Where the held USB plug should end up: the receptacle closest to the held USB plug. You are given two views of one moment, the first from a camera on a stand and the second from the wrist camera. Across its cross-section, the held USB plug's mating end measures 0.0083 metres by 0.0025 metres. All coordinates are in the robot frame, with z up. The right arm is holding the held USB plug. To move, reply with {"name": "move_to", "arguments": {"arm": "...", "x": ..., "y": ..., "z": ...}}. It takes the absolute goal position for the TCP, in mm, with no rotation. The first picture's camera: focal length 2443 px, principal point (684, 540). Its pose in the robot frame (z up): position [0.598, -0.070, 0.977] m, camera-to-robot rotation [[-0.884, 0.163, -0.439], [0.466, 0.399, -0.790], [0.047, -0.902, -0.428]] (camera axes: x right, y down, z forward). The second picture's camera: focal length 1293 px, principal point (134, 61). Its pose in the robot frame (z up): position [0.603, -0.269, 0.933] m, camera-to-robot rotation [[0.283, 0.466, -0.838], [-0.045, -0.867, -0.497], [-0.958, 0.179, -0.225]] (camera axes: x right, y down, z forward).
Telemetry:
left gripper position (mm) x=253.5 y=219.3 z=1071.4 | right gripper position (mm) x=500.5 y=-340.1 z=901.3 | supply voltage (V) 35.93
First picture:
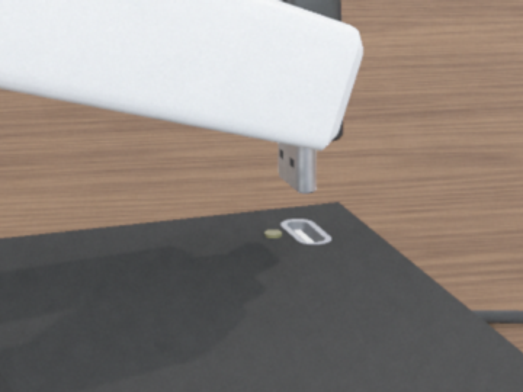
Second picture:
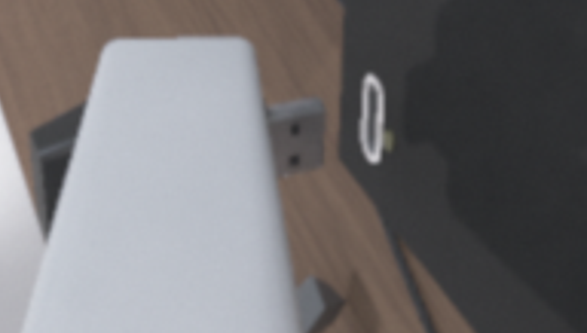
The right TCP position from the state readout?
x=500.5 y=-340.1 z=901.3
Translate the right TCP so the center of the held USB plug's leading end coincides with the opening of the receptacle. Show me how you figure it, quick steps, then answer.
Now at x=500.5 y=-340.1 z=901.3
Move by x=-1.1 y=-0.5 z=-6.2
x: 500.5 - 1.1 = 499.4
y: -340.1 - 0.5 = -340.6
z: 901.3 - 6.2 = 895.1
Answer: {"name": "move_to", "arguments": {"arm": "right", "x": 499.4, "y": -340.6, "z": 895.1}}
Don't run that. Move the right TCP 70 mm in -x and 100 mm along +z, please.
{"name": "move_to", "arguments": {"arm": "right", "x": 430.5, "y": -340.1, "z": 1001.3}}
